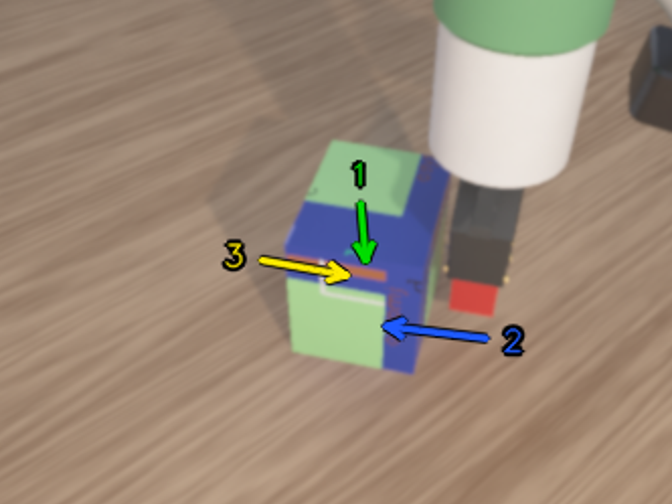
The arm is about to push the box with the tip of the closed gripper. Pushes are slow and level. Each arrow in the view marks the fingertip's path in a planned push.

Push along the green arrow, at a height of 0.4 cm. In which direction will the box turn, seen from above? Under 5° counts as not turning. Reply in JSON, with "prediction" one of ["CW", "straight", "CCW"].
{"prediction": "straight"}
